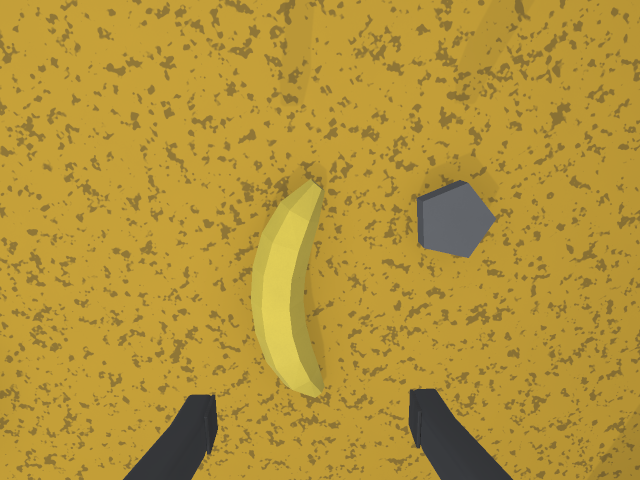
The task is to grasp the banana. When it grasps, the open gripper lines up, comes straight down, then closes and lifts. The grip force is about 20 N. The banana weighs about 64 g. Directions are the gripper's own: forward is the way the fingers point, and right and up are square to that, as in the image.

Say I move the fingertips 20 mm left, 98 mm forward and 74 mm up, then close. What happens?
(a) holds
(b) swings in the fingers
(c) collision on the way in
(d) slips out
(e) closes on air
d
